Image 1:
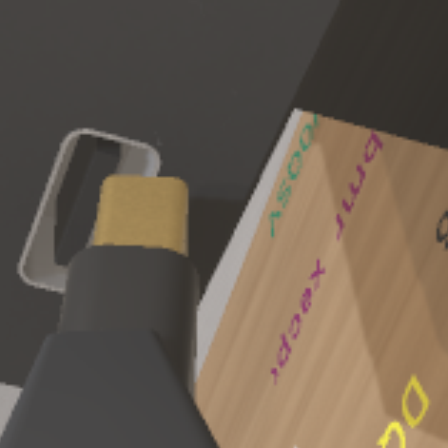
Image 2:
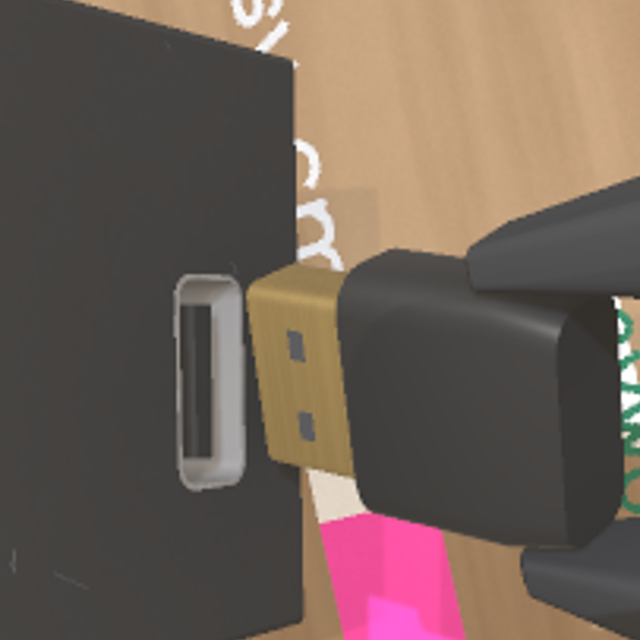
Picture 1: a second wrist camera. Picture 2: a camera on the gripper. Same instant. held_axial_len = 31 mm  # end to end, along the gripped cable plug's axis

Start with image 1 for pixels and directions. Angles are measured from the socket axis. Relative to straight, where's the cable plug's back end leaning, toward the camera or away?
It's leaning away from the camera.
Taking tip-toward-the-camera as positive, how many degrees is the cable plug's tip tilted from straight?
6.5 degrees
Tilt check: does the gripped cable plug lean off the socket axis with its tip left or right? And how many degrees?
7.3° right
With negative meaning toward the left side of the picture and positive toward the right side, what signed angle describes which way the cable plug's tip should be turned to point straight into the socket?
-7.3°
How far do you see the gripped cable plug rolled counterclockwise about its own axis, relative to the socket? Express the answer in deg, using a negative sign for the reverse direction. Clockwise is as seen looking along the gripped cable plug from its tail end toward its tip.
19.6
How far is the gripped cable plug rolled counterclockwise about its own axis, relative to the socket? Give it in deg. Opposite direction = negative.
19.6
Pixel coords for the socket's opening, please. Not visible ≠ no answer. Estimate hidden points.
(86, 217)
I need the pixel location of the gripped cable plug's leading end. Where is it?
(145, 244)
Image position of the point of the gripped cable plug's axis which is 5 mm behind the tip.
(140, 284)
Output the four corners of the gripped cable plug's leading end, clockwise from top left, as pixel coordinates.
(101, 172), (188, 176), (185, 310), (107, 306)
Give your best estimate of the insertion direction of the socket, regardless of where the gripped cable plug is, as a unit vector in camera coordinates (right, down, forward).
[0.00, -0.71, 0.71]
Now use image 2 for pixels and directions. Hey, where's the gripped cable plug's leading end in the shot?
(283, 362)
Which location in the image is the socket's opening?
(211, 381)
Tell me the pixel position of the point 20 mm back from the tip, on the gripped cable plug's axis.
(471, 398)
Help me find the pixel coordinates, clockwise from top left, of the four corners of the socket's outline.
(178, 278), (238, 281), (242, 478), (182, 486)
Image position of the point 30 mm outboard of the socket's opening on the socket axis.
(520, 382)
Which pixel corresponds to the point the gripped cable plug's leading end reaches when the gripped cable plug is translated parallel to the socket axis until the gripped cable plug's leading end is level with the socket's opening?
(246, 362)
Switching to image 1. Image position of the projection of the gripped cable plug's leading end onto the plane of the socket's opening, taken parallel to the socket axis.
(143, 217)
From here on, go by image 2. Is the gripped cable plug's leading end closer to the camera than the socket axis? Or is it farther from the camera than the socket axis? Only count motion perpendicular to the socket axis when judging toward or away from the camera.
farther
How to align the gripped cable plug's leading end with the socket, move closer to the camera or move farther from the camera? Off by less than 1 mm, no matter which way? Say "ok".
closer
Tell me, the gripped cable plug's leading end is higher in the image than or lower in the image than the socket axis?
higher
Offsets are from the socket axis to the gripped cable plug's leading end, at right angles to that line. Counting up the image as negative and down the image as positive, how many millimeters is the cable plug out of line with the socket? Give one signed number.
-1.6 mm
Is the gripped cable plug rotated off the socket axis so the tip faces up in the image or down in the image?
up
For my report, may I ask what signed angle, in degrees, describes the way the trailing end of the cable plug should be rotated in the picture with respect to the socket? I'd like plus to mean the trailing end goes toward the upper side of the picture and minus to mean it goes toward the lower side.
+8.7°
